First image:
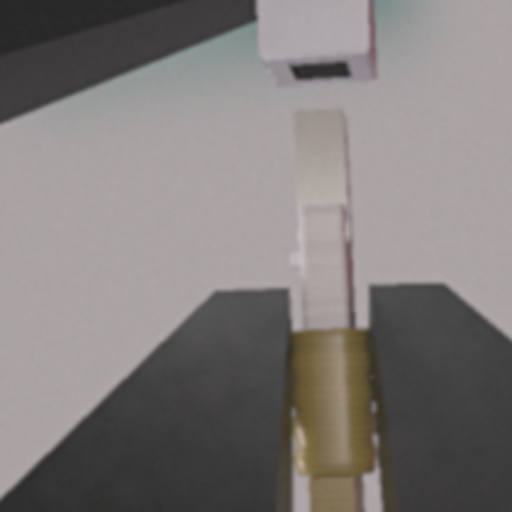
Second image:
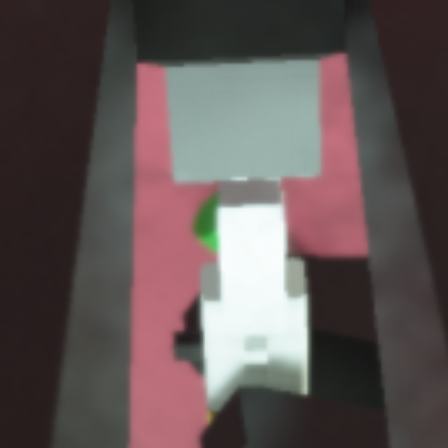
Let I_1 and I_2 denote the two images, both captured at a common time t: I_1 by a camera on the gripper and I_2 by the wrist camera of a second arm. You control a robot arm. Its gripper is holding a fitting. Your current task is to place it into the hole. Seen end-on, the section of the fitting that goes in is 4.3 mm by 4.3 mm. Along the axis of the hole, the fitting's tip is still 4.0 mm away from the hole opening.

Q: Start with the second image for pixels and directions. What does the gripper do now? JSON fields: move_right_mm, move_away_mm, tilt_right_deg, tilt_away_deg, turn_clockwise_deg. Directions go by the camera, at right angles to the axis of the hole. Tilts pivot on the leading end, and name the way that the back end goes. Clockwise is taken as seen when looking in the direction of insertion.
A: {"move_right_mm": -0.1, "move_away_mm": 0.2, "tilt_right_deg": 0, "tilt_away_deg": 0, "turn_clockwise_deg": 0}

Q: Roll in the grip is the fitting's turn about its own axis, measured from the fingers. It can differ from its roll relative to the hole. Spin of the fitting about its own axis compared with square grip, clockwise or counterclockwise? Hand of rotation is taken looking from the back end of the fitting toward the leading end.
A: Counterclockwise

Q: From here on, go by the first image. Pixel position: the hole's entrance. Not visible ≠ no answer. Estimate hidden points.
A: [321, 71]

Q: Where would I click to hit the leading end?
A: [320, 115]

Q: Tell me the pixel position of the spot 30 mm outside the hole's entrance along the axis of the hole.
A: [335, 412]

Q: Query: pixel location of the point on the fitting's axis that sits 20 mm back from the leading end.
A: [331, 343]

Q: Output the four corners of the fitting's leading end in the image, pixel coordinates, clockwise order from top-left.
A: [293, 111], [342, 108], [347, 119], [300, 122]

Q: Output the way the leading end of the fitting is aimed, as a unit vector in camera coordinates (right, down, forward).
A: [-0.05, -1.00, 0.07]

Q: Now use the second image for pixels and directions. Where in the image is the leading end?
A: [249, 185]

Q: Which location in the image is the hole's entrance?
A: [245, 136]

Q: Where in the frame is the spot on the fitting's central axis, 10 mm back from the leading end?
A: [253, 296]

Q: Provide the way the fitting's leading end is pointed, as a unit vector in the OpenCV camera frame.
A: [-0.02, -0.88, -0.47]

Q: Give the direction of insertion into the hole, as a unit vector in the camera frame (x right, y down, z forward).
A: [-0.03, -0.89, -0.46]

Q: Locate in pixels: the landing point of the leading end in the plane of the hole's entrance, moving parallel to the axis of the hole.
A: [247, 138]

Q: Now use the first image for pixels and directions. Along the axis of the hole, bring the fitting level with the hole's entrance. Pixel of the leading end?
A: [319, 70]
